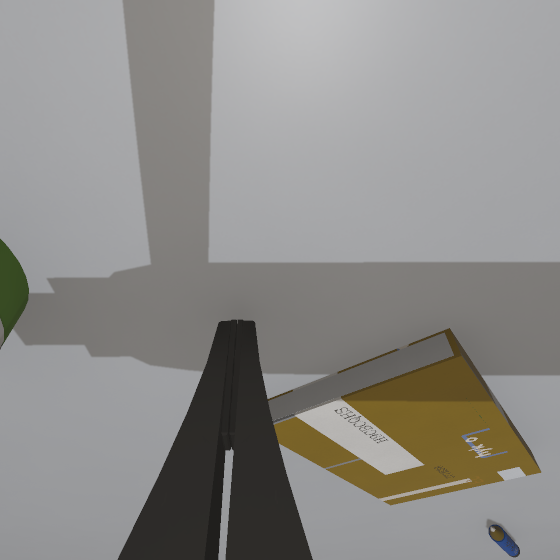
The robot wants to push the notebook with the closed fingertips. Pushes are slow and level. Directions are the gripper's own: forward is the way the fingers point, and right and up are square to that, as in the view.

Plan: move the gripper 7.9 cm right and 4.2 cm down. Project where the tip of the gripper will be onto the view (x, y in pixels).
(445, 394)

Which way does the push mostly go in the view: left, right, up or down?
right

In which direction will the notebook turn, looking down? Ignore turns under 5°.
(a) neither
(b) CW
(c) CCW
b
